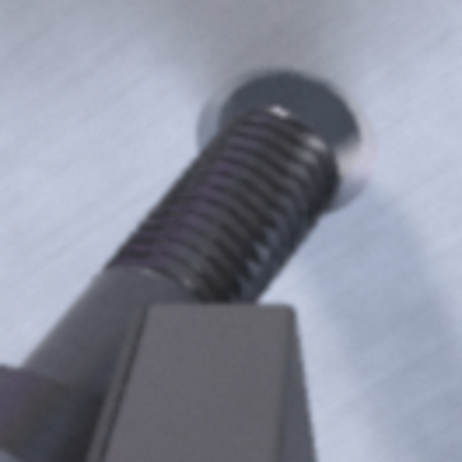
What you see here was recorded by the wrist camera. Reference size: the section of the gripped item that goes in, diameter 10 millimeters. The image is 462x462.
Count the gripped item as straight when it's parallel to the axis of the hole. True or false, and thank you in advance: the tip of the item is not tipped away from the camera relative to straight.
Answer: True
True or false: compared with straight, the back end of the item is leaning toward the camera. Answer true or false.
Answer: false
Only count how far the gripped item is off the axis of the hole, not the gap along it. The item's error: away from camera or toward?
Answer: Toward the camera.
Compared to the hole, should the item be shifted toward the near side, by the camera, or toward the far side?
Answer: Toward the far side, 0.8 mm.
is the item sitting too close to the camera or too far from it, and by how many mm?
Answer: too close to the camera, 0.8 mm
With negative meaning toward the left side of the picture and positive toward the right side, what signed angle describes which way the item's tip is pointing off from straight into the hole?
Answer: +17°
